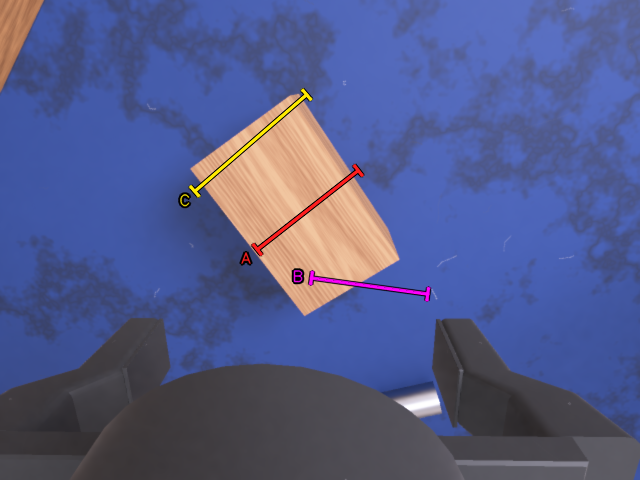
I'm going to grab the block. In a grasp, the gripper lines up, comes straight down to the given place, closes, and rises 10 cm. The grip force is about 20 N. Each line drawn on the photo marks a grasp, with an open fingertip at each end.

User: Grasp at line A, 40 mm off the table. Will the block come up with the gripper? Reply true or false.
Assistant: true
